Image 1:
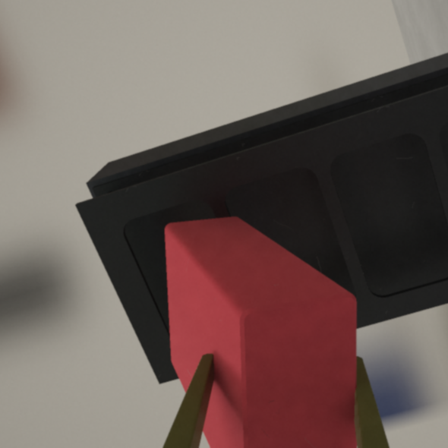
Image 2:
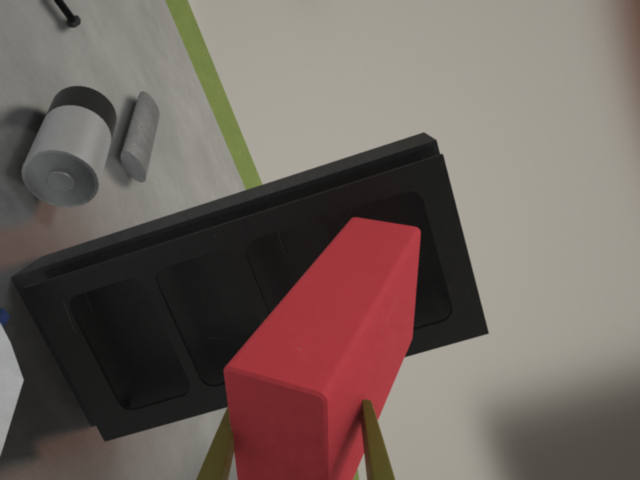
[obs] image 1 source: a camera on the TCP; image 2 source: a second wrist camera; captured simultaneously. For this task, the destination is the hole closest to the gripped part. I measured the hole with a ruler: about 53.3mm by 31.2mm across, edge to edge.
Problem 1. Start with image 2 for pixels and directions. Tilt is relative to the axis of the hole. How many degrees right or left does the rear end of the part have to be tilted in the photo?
25° right.
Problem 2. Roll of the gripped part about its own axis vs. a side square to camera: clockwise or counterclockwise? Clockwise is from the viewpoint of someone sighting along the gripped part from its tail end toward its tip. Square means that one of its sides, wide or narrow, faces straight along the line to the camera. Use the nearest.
counterclockwise
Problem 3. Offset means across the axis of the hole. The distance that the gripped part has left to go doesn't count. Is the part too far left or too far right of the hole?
left
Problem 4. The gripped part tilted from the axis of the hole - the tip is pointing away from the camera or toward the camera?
toward
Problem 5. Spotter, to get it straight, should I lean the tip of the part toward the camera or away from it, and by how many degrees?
Away from the camera, 2°
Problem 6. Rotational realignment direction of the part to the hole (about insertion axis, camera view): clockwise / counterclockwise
counterclockwise
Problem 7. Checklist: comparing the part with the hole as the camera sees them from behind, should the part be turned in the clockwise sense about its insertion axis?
No
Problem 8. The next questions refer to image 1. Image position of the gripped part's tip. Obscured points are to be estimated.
(205, 290)
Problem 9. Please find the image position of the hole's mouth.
(192, 279)
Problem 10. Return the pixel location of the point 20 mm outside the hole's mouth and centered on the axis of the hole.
(180, 310)
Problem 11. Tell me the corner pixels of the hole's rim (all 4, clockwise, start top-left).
(118, 223), (207, 195), (261, 332), (178, 356)
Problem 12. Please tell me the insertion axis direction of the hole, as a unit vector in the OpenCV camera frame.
[0.01, -0.31, 0.95]
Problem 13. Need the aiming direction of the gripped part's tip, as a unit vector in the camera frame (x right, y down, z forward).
[-0.38, -0.13, 0.92]
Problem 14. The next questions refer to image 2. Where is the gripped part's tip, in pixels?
(382, 280)
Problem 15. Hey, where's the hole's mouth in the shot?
(396, 267)
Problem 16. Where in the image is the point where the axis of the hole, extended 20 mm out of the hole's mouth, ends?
(405, 289)
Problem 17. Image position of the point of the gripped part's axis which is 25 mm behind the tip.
(359, 319)
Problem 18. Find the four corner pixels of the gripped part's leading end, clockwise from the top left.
(352, 217), (419, 228), (410, 339), (351, 325)
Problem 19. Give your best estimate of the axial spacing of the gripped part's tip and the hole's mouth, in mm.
9.4
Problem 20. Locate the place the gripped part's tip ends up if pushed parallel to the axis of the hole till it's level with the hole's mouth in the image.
(379, 271)
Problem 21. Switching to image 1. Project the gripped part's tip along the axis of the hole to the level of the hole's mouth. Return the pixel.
(210, 276)
